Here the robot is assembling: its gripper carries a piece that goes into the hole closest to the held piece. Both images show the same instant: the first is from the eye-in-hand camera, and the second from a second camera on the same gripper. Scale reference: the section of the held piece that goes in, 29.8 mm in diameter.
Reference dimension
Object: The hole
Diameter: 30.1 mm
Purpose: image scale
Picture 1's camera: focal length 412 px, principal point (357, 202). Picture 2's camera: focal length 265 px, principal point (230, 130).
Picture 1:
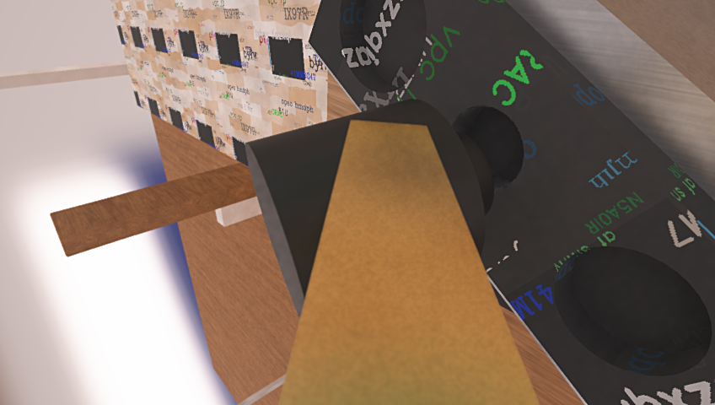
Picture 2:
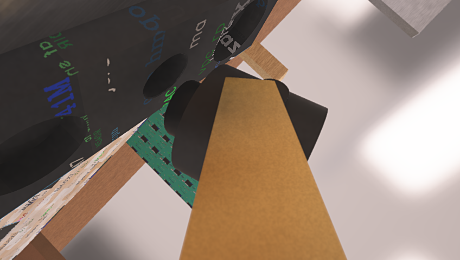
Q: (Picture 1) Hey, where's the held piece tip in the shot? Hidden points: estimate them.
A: (465, 175)

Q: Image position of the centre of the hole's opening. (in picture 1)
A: (483, 149)

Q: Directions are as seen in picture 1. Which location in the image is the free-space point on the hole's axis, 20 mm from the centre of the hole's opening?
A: (447, 163)

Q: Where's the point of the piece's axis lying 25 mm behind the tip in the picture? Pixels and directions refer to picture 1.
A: (397, 198)

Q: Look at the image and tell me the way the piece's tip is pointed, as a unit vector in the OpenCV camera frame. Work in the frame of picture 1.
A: [0.91, -0.30, 0.28]

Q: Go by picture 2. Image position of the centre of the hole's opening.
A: (166, 76)

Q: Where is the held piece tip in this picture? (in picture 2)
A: (181, 106)

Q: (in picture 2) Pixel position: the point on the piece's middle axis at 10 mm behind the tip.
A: (198, 115)

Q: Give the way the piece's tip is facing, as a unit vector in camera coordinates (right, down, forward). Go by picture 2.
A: [-0.88, -0.43, 0.20]

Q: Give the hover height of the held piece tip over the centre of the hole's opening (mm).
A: 17.3

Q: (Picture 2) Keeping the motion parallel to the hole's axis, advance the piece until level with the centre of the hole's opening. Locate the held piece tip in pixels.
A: (156, 83)

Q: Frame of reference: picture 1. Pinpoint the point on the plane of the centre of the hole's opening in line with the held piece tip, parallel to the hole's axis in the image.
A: (495, 162)

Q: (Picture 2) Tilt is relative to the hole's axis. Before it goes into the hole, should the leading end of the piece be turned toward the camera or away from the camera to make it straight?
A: toward

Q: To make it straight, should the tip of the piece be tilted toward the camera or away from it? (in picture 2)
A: The tip should be tilted 9° toward the camera.

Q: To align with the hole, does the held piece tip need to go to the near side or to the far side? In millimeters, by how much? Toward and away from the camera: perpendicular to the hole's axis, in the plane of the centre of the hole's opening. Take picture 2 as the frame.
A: 3.0 mm to the far side

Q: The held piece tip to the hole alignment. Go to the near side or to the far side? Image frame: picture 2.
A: far side

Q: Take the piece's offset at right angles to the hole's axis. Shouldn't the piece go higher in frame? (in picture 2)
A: Yes

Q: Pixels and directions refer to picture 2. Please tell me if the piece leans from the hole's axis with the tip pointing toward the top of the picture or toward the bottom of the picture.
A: down

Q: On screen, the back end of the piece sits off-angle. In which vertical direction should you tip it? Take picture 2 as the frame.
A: Down

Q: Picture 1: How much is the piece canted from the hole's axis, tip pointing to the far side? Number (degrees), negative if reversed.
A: -19

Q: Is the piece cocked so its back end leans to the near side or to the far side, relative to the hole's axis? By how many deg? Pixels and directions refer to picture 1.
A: 19 degrees to the far side
